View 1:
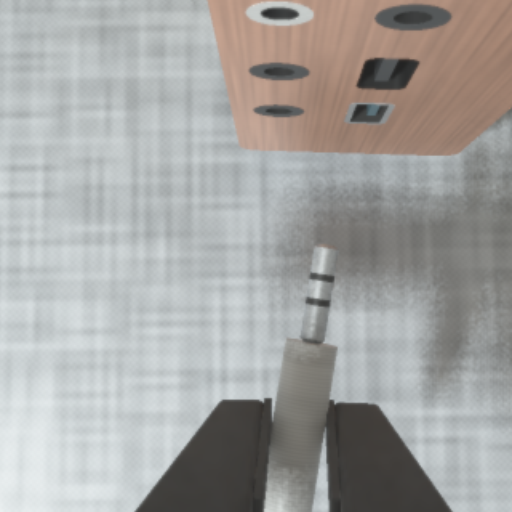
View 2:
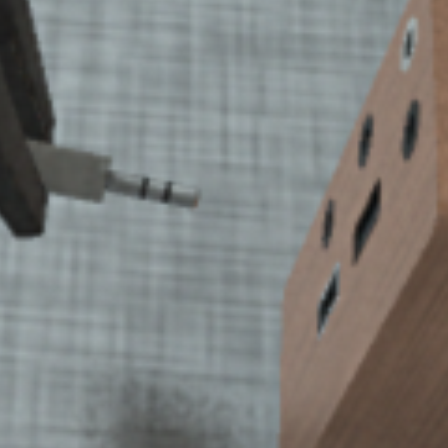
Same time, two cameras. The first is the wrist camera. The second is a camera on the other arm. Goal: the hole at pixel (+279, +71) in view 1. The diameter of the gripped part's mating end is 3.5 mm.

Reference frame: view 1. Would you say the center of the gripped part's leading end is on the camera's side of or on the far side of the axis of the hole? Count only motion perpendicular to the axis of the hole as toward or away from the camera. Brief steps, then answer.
View 1: tip at (327, 244), hole at (279, 71)
View 2: tip at (198, 198), hole at (365, 141)
Let g be the gap along the axis, d the offset away from view 1's camera, and s the offset to the right in view 1
s ≈ 7.3 mm
In view 1 it looks 24.0 mm out along the axis: 0.96 g + 0.27 d - 0.01 s = 24.0
In view 2 it looks 11.4 mm across the axis (down is positive): 0.63 d + 0.78 s = 11.4
Solving: g = 22.5 mm, d = 9.1 mm
=> far side
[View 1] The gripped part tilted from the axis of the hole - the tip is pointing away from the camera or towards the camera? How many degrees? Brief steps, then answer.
If it were straight, the gripped part would be seen about 85° from end-on
It's seen about 88° from end-on
Its rear end leans 88 - 85 = 3° away from the camera, so its tip points towards the camera
=> towards, 3 deg
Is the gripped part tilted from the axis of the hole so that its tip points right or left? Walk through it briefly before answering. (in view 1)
Tip at (327, 244)
30 mm back along its center line: (293, 456)
If it were straight, that would be at (321, 460)
The difference has a component of 28.1 px left
At about 7.16 px/mm, that's 28.1 / 7.16 = 3.9 mm
Its rear end leans asin(3.9 / 30) = 7° that way, so its tip points right
=> right
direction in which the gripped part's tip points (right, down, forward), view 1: [0.16, -0.99, 0.06]
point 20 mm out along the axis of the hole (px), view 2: (228, 125)
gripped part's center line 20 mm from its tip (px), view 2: (67, 172)
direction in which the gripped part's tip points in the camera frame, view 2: [0.96, 0.21, -0.17]
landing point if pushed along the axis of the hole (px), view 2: (350, 216)
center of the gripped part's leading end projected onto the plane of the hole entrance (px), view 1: (330, 90)
